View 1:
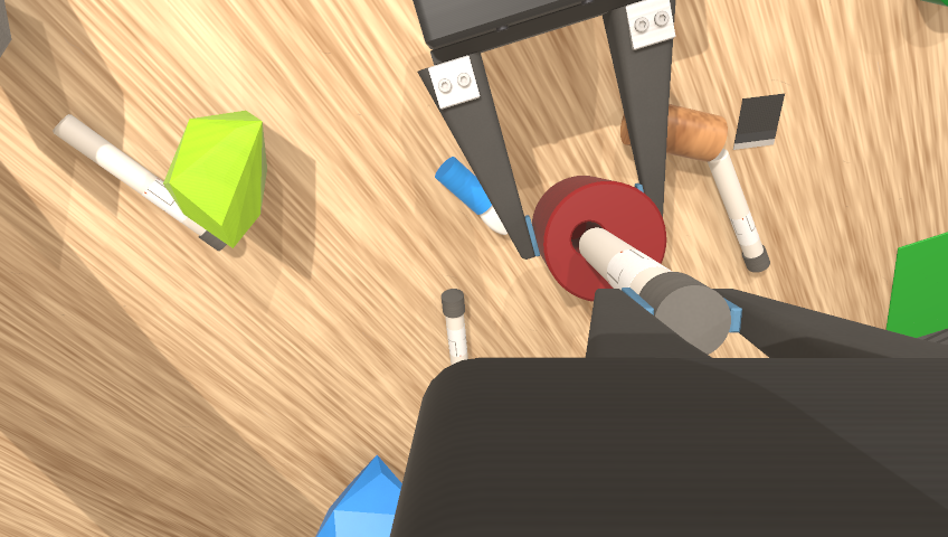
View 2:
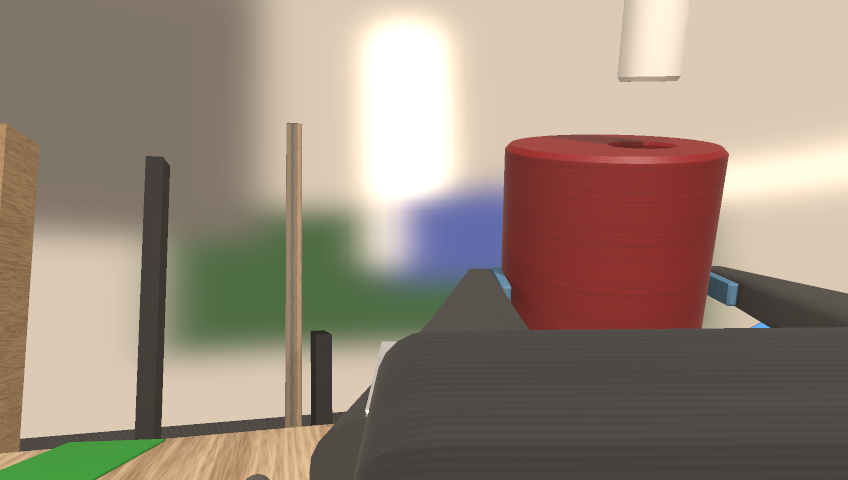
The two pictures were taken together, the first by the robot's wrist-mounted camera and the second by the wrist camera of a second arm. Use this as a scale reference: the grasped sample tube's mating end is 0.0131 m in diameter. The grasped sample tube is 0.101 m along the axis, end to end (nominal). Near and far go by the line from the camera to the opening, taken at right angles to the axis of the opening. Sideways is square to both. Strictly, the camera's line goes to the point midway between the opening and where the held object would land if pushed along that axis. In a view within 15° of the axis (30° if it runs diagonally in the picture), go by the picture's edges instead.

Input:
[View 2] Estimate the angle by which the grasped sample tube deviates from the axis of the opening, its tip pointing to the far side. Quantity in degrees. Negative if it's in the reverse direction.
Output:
0.0
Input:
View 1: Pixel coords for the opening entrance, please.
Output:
(588, 239)
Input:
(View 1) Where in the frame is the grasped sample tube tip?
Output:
(595, 244)
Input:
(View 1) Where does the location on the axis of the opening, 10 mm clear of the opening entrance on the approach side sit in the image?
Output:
(593, 243)
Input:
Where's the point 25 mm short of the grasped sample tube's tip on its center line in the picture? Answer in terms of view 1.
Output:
(610, 256)
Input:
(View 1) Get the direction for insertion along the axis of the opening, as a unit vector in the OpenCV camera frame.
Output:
[0.01, -0.20, 0.98]
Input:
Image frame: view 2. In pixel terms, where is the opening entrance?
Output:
(641, 144)
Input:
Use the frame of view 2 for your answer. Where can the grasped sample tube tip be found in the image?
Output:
(648, 81)
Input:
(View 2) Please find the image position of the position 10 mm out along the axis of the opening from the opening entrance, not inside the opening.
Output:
(646, 100)
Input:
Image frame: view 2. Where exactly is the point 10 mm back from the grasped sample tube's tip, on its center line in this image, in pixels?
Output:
(653, 33)
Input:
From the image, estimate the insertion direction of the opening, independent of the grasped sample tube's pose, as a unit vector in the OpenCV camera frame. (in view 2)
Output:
[0.01, 0.96, 0.29]
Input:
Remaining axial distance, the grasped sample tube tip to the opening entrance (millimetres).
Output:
14 mm
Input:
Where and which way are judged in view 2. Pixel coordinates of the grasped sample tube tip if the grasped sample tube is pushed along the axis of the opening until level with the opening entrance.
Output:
(641, 144)
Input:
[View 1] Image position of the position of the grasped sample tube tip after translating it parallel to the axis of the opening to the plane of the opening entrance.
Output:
(588, 239)
